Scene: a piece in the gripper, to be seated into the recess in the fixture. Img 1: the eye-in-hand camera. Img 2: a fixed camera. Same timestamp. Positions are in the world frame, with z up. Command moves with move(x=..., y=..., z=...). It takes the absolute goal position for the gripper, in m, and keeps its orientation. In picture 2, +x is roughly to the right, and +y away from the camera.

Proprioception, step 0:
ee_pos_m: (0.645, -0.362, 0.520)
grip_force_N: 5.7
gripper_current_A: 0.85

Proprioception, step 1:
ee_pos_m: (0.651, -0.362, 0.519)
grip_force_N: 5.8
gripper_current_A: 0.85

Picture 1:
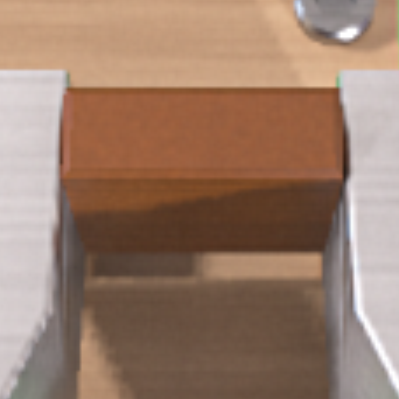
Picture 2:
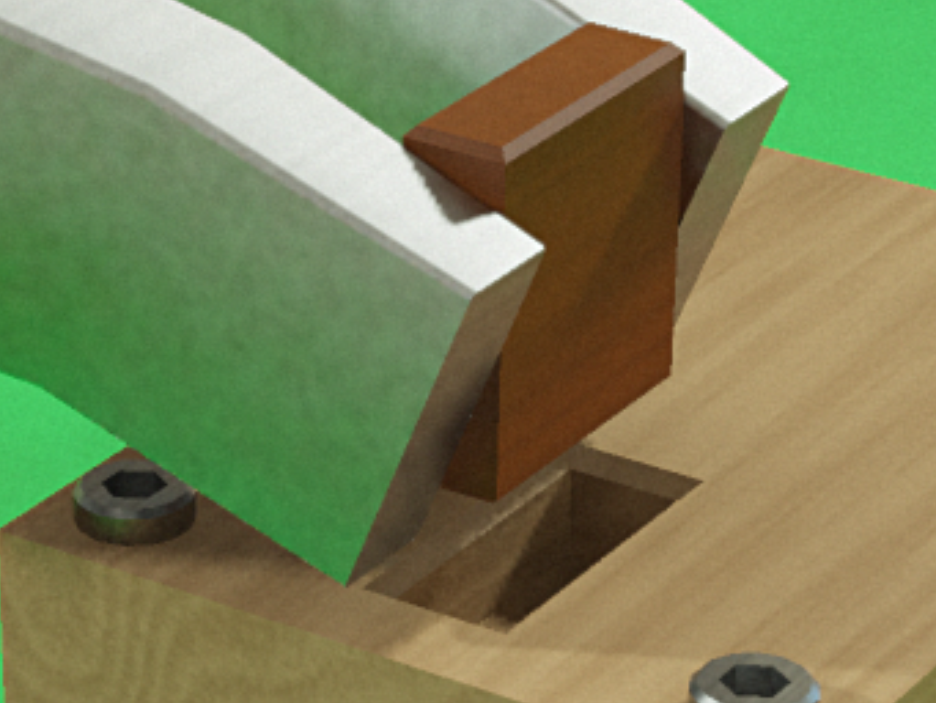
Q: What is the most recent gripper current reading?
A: 0.85 A

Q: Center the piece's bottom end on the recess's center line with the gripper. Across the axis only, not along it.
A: move(x=0.651, y=-0.362, z=0.519)
